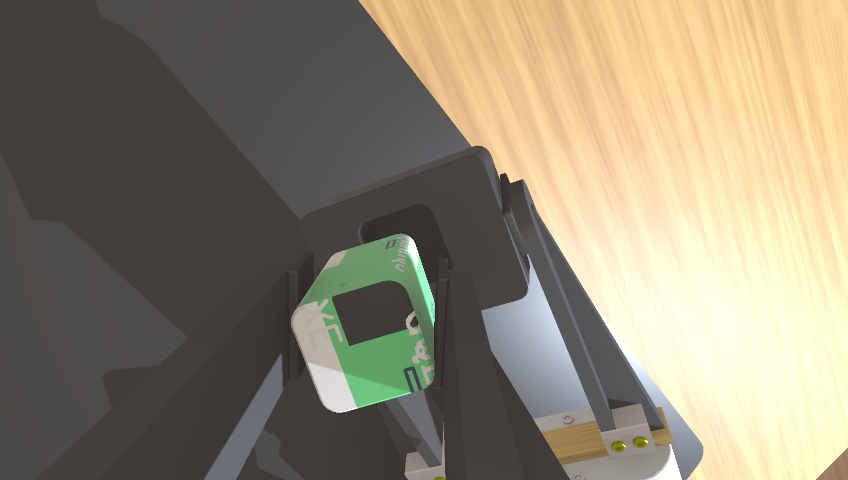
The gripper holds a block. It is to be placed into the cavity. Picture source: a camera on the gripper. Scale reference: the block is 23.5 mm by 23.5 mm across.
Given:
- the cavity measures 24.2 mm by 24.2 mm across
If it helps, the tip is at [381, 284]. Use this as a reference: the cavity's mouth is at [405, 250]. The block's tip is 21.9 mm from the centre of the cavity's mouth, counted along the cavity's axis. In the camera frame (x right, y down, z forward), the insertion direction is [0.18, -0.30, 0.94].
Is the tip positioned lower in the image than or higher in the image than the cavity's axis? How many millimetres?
2 mm lower
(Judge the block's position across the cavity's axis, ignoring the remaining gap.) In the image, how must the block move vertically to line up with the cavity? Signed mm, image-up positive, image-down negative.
+2 mm
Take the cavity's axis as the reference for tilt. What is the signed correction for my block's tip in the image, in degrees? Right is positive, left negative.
9.6°
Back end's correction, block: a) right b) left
b
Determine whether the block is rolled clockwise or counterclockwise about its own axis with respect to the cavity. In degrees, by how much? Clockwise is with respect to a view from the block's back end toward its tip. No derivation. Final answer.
3.5 deg clockwise
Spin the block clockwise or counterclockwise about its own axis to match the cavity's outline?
counterclockwise
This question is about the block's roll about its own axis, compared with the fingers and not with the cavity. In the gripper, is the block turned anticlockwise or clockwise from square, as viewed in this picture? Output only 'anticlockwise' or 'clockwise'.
anticlockwise
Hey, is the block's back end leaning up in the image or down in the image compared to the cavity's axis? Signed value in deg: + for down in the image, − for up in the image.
-4.3
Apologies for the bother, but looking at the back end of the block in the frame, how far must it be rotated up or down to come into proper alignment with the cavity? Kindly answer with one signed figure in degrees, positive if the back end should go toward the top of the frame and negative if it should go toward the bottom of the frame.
-4.3°
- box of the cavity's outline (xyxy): [353, 200, 457, 298]
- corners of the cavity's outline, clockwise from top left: [353, 226], [428, 200], [457, 275], [384, 298]
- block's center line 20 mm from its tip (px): [374, 311]
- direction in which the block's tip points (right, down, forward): [0.02, -0.23, 0.97]
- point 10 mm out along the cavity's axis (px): [397, 262]
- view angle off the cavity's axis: 22.4 deg
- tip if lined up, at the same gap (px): [387, 277]
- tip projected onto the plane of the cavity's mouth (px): [400, 257]
